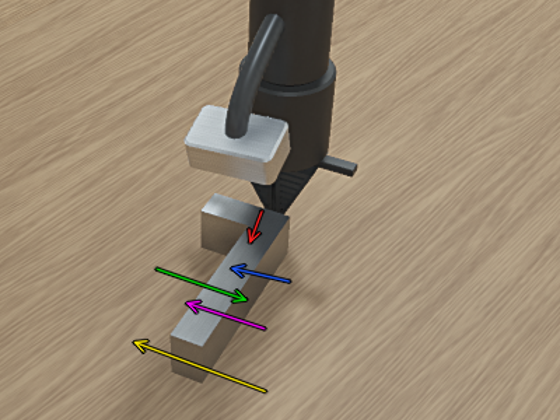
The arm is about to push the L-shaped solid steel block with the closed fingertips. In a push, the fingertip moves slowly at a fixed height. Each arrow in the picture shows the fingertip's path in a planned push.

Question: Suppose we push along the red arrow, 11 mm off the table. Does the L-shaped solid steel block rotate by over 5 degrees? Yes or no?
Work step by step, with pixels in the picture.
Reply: The push goes from (261, 211) to (250, 241).
In the picture, it goes mostly down.
The center of mass is at (232, 276). Projected to the push's height, it's at (232, 283).
The push's line passes through the center of mass.
Pushing down, through the center of mass, slides it with almost no turn.
Answer: No
